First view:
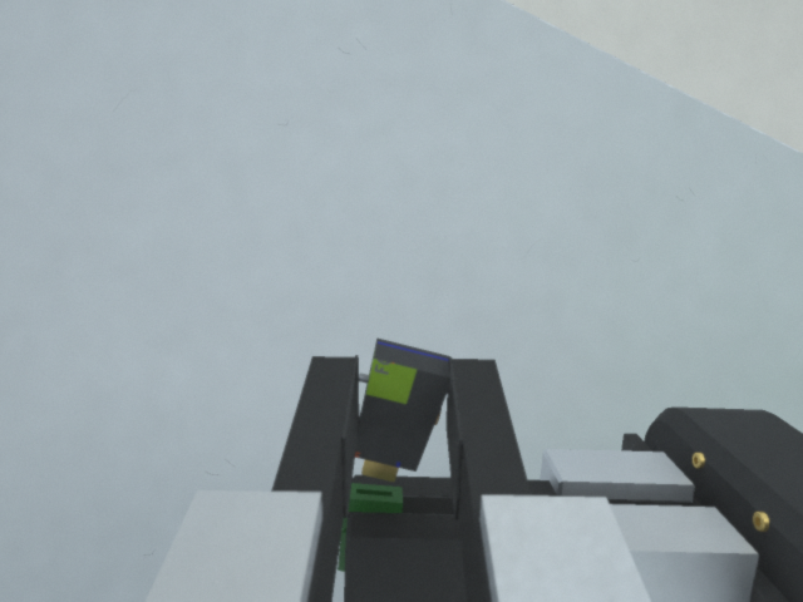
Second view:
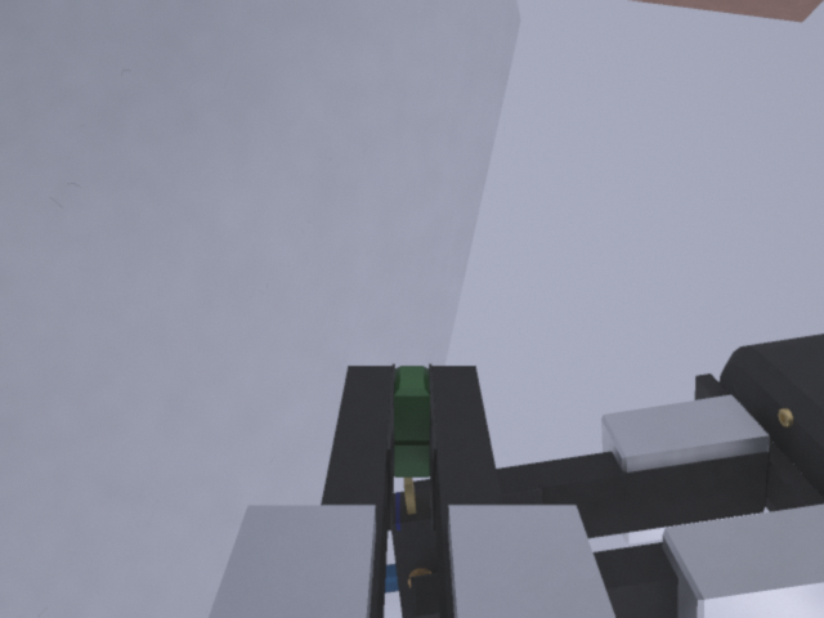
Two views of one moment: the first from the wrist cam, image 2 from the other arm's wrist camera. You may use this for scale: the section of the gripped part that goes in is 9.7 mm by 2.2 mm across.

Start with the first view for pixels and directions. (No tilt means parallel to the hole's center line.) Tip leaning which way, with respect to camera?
Away from the camera.

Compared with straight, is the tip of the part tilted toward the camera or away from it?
The tip is tilted 8° away from the camera.

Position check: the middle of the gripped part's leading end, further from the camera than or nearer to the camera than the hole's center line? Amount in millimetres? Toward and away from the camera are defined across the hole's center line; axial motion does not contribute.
1.3 mm further

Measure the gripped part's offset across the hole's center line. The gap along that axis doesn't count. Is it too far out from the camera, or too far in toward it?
Too far out from the camera, 1.3 mm.

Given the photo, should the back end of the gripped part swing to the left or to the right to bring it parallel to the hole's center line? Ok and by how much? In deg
9 degrees left

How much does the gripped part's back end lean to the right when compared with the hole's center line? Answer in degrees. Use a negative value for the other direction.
9
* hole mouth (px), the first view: (374, 492)
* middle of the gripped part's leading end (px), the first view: (378, 476)
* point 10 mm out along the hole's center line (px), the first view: (377, 460)
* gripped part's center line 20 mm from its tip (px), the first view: (395, 416)
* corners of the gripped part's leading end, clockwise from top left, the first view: (362, 470), (394, 477), (393, 482), (361, 474)
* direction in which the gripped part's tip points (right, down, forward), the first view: [-0.26, 0.90, 0.35]
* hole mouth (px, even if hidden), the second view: (411, 460)
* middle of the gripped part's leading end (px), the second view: (407, 476)
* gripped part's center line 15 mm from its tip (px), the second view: (415, 528)
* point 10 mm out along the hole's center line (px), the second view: (411, 492)
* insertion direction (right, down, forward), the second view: [0.00, -0.95, -0.32]
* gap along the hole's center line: 4.5 mm
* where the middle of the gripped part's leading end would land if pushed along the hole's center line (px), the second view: (407, 461)
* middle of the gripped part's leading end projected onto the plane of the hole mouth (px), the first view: (376, 490)
